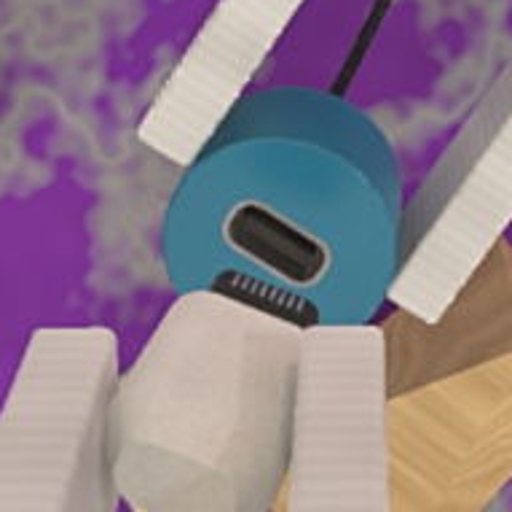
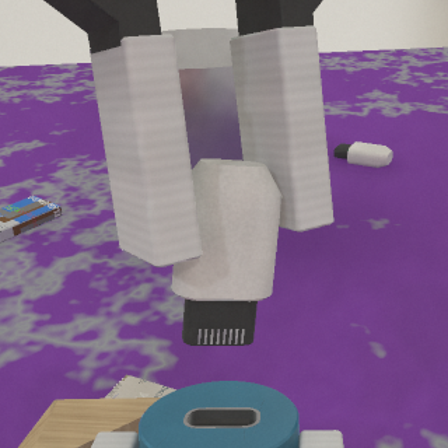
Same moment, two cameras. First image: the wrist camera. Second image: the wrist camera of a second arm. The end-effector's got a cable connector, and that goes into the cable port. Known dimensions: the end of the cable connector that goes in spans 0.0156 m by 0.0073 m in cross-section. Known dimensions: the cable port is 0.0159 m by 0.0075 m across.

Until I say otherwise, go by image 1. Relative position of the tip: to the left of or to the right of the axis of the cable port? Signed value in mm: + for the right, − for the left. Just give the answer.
+0.8
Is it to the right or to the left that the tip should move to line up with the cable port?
left
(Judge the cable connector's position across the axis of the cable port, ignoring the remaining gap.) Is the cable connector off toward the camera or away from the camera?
toward the camera
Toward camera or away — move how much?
1.8 mm away from the camera.
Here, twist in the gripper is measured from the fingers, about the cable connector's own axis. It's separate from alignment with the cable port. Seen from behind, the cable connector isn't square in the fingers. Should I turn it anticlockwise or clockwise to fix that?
anticlockwise
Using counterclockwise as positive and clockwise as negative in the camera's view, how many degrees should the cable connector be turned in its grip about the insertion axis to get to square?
+19°
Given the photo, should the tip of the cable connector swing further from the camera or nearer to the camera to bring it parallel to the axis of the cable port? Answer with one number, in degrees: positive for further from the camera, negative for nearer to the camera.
-2
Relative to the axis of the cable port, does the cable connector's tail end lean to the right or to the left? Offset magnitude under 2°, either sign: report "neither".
left
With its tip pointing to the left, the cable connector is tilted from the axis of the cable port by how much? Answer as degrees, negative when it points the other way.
-6
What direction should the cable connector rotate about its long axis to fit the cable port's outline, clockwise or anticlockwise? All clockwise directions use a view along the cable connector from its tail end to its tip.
clockwise
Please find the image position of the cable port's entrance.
(276, 243)
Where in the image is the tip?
(264, 306)
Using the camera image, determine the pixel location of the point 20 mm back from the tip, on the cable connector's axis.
(224, 386)
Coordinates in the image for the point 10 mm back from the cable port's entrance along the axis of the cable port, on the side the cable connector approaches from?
(266, 278)
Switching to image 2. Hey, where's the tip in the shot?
(217, 339)
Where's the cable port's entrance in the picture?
(222, 417)
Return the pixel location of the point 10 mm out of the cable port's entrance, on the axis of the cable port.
(221, 377)
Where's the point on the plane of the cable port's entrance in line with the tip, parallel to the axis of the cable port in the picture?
(220, 422)
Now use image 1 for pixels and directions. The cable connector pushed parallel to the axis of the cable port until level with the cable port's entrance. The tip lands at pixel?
(284, 235)
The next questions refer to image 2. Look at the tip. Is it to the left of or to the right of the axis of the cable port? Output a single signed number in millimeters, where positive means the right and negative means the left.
-0.5
